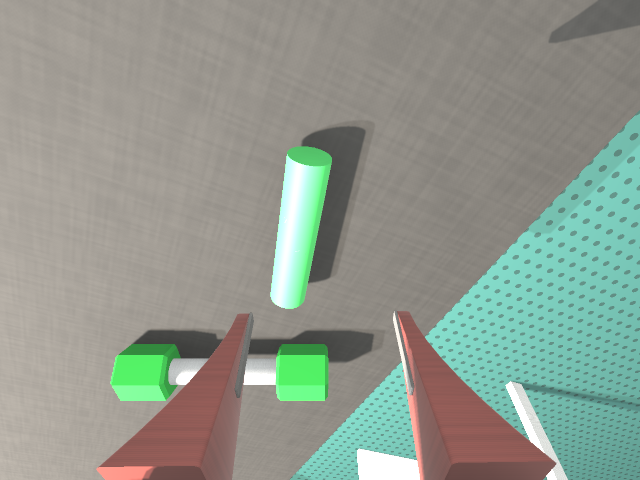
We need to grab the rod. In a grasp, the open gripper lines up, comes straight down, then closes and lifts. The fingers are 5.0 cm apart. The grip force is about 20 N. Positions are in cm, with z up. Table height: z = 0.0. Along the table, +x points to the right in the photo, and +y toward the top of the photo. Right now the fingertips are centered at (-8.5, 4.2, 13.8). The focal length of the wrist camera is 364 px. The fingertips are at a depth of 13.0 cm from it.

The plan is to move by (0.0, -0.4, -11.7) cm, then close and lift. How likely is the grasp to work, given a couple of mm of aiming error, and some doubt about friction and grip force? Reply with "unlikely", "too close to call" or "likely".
too close to call

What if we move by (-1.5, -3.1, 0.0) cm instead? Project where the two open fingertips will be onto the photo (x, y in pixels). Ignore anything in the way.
(226, 368) and (348, 366)

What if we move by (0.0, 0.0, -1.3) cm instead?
(257, 291) and (387, 289)

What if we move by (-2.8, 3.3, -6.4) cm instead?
(202, 155) and (315, 153)

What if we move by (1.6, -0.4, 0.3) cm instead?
(297, 331) and (437, 329)
